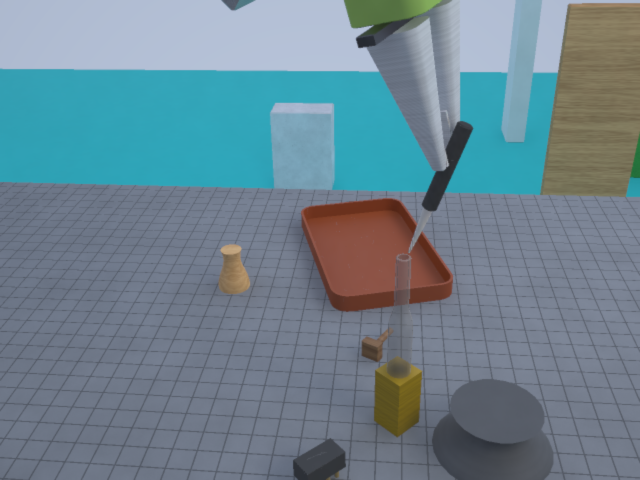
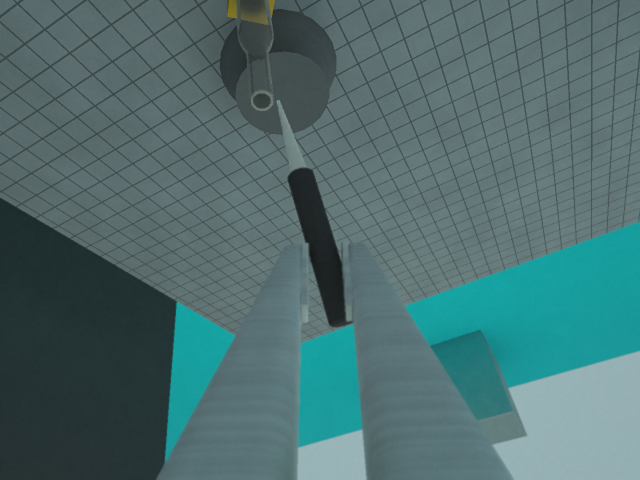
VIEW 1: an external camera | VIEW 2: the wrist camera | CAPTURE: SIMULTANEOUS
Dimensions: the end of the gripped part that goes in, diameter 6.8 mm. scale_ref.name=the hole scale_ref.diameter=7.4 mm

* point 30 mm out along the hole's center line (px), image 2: [266, 147]
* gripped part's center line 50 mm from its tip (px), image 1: [436, 190]
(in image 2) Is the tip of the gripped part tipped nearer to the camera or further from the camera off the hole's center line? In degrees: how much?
nearer, 17 deg
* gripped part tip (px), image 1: [408, 252]
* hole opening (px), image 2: [261, 101]
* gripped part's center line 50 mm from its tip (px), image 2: [308, 204]
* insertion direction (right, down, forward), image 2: [-0.14, -0.77, 0.62]
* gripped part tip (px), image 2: [278, 101]
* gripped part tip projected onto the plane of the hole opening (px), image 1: [408, 253]
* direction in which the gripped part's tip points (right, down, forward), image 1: [-0.30, 0.82, 0.49]
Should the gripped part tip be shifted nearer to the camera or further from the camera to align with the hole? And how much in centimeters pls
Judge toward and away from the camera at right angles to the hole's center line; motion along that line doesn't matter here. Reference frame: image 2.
nearer, 0.06 cm
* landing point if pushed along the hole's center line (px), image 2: [278, 100]
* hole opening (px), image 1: [403, 257]
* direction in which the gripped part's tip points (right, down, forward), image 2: [-0.27, -0.90, 0.35]
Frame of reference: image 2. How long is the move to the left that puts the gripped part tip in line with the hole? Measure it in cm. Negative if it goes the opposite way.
0.68
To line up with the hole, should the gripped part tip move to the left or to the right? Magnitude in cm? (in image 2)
left, 0.68 cm
